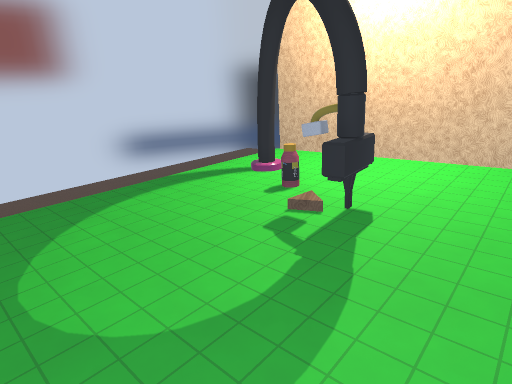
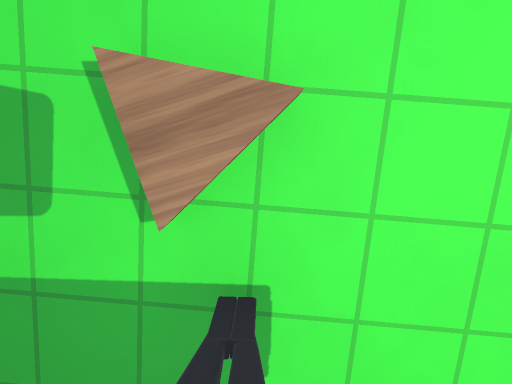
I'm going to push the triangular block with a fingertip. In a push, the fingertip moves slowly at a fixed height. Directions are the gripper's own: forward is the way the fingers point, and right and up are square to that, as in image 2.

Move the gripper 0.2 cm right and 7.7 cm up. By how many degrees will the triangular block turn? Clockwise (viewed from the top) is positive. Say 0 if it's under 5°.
-25
